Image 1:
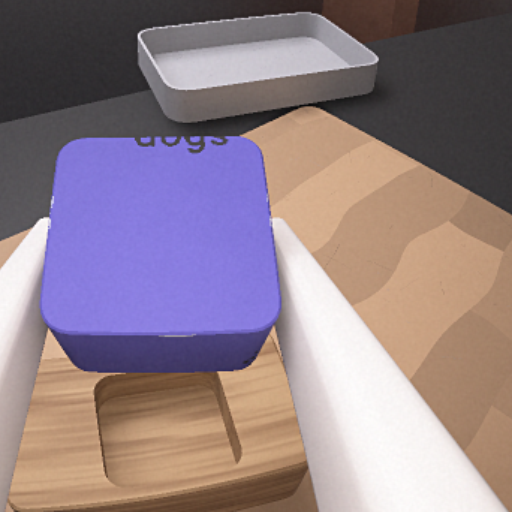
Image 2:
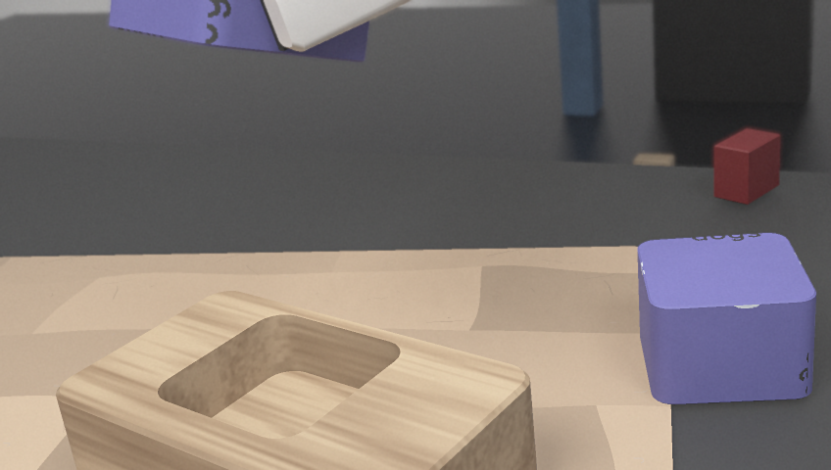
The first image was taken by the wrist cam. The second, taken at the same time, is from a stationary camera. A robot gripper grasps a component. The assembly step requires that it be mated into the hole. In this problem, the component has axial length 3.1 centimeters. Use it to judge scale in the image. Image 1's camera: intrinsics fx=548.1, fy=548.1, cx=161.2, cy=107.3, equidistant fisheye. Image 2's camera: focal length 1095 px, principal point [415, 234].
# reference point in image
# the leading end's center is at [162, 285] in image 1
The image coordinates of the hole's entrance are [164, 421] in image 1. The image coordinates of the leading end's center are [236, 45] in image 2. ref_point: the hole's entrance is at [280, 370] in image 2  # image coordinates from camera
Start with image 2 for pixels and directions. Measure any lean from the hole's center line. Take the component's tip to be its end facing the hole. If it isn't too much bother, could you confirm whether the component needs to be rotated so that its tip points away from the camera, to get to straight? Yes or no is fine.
Yes

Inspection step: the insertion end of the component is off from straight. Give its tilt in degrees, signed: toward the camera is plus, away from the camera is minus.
10°

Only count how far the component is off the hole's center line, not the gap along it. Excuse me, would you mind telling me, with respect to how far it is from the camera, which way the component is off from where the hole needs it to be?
Too far from the camera

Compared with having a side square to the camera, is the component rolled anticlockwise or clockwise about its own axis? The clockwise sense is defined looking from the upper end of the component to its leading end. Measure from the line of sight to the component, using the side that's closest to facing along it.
Anticlockwise

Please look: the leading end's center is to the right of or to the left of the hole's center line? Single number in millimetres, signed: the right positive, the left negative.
3.6

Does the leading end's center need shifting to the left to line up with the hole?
Yes

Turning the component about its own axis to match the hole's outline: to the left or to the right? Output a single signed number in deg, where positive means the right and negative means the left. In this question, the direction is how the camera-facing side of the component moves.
11
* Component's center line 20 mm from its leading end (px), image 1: [160, 250]
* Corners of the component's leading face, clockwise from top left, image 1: [80, 210], [243, 207], [258, 367], [68, 369]
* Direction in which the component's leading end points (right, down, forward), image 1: [0.02, 0.65, 0.76]
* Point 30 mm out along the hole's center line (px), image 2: [260, 262]
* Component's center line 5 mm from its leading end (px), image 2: [239, 22]
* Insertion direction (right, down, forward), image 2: [0.11, 0.91, 0.40]
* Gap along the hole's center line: 82.2 mm
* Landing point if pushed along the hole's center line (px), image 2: [293, 361]
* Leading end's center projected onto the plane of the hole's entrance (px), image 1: [167, 432]

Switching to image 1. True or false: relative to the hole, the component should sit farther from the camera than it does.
True
